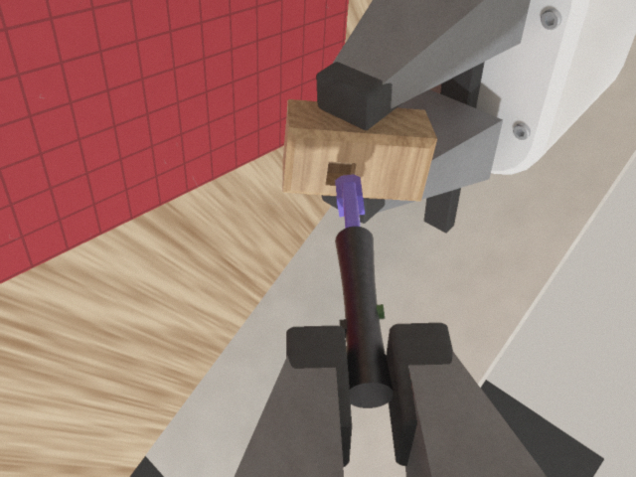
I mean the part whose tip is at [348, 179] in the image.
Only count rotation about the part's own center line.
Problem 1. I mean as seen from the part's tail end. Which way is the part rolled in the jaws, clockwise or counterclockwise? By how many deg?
counterclockwise, 7°
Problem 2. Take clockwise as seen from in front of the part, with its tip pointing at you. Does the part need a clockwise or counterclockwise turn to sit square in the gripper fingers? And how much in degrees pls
counterclockwise, 7°
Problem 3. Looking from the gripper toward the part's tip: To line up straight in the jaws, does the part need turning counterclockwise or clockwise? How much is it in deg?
clockwise, 7°
